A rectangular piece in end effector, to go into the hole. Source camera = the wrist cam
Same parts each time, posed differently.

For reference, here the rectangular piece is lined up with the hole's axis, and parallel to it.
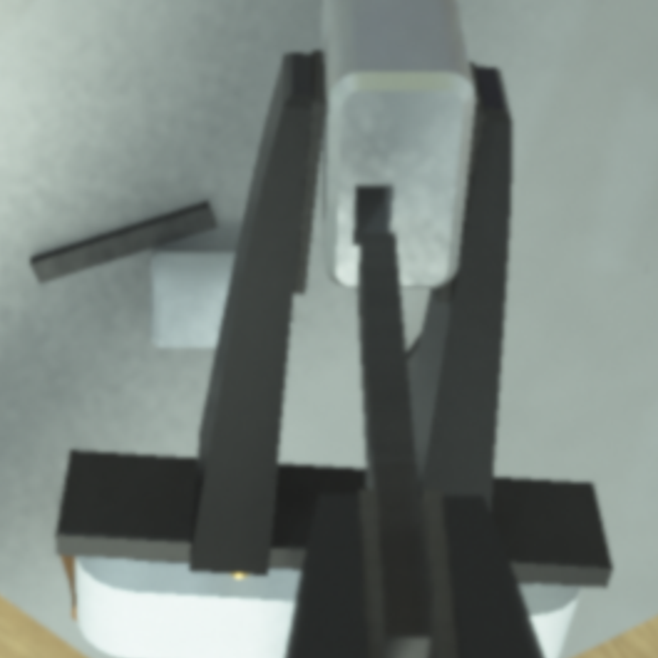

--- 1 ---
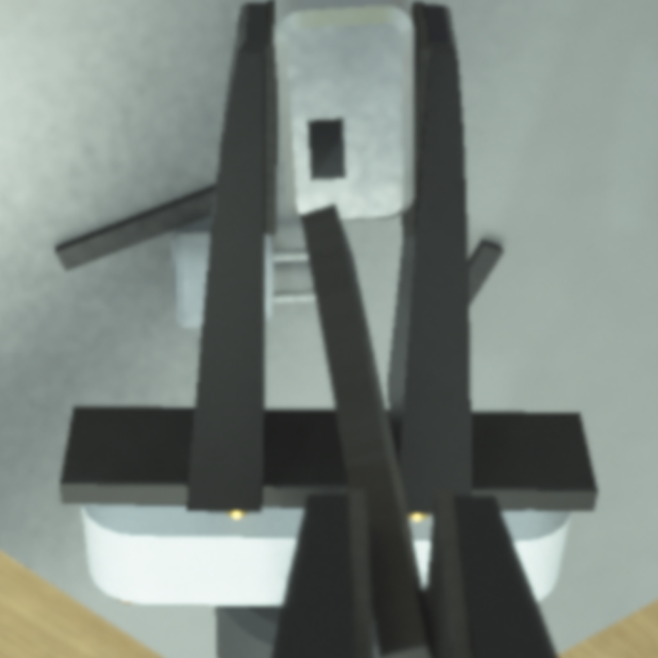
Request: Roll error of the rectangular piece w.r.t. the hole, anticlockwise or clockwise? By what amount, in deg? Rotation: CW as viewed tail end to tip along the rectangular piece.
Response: anticlockwise, 13 degrees
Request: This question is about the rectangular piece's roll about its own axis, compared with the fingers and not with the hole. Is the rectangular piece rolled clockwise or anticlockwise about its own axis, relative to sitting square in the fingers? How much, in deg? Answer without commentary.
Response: anticlockwise, 17 degrees
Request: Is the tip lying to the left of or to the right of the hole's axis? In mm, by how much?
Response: 0 mm
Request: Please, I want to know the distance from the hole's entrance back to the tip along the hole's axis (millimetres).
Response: 27 mm

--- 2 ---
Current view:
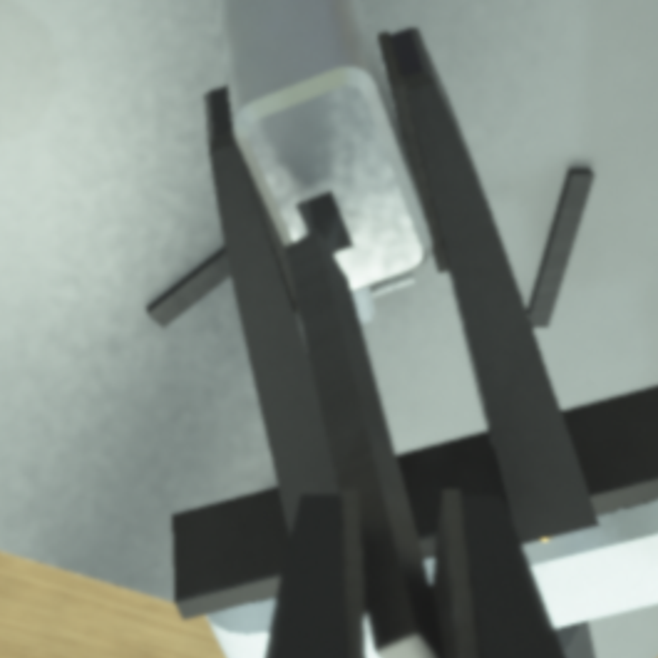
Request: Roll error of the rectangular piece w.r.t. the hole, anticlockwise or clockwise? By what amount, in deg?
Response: anticlockwise, 8 degrees
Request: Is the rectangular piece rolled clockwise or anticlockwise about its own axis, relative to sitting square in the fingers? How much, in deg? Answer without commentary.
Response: anticlockwise, 29 degrees
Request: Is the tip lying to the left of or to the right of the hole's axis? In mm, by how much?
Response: left, 2 mm
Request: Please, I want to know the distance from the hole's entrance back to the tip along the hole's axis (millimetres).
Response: 8 mm

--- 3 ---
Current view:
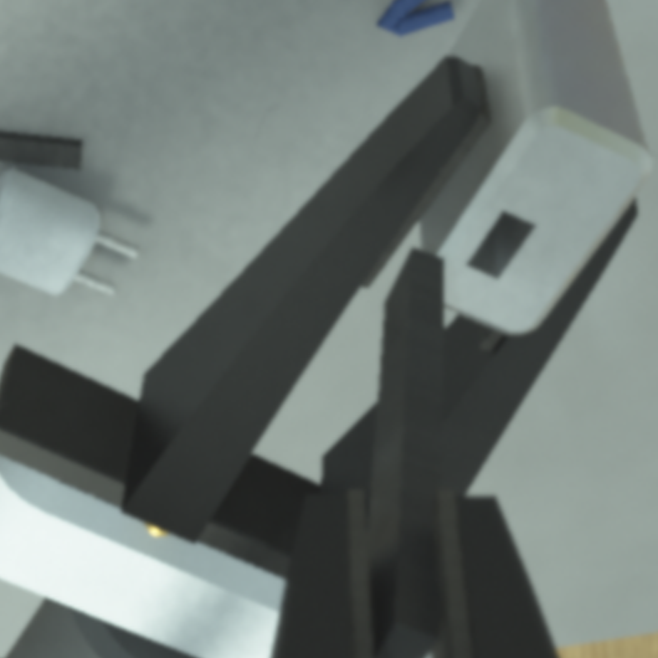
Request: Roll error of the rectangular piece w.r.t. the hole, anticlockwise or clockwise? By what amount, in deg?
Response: anticlockwise, 6 degrees
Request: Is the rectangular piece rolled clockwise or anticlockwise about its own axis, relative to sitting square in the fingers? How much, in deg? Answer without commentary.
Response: clockwise, 20 degrees
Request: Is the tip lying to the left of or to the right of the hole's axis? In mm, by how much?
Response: left, 12 mm
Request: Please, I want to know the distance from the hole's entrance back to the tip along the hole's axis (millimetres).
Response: 8 mm
